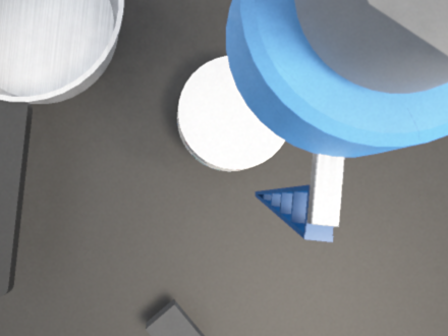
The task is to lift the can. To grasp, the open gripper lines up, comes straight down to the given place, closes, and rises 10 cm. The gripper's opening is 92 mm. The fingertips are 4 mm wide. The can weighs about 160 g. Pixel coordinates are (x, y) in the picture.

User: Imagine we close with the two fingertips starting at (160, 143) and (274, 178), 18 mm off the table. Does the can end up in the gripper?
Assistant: No.
